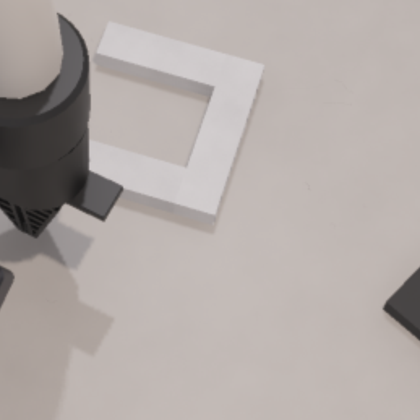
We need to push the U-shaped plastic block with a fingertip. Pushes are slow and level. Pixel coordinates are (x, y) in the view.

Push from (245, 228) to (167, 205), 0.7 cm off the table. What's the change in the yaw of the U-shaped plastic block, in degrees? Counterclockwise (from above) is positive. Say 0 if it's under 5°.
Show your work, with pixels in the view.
In the view, it goes mostly left.
The center of mass is at (173, 124).
The push's line passes below the center of mass.
Pushing left, below the center of mass, turns it clockwise.
Answer: -21
